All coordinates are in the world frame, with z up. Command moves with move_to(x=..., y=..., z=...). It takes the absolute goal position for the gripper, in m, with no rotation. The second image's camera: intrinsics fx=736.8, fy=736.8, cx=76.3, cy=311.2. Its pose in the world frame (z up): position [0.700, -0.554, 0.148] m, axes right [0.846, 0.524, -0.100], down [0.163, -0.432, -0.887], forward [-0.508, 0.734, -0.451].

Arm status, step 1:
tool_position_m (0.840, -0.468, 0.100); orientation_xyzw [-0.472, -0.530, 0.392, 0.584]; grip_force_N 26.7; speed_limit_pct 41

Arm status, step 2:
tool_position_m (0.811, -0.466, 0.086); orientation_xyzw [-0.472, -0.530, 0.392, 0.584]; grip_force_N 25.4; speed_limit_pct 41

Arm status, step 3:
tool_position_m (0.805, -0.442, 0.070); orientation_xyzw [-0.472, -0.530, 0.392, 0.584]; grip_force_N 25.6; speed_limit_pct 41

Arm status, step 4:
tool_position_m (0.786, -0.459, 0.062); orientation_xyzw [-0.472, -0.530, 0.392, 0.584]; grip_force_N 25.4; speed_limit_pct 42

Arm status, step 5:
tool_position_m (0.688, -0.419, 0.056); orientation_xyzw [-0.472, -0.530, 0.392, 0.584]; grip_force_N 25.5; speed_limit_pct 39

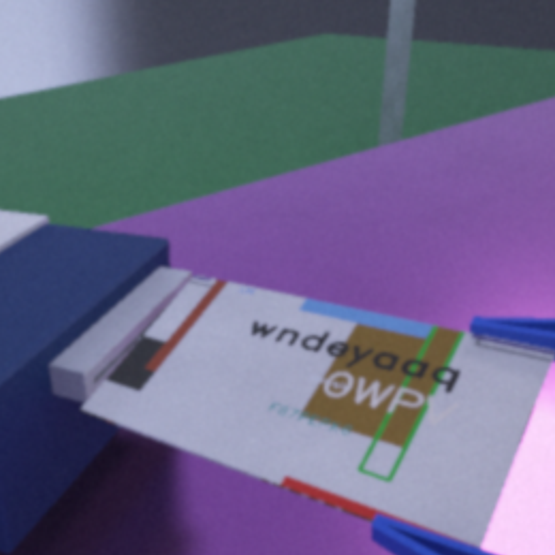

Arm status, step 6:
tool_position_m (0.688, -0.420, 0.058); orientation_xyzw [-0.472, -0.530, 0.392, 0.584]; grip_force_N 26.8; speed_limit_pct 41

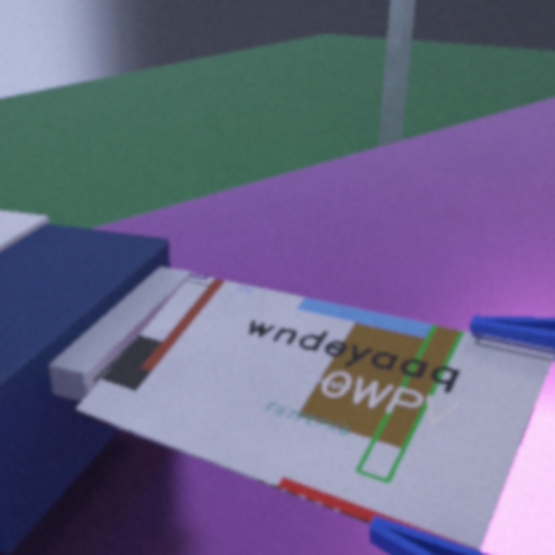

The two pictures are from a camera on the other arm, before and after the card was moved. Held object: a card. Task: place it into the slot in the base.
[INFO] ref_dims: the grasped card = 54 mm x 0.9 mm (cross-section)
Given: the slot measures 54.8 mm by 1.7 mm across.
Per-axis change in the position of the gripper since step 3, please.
(-0.117, 0.022, -0.012)
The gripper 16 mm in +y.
move_to(x=0.688, y=-0.404, z=0.058)
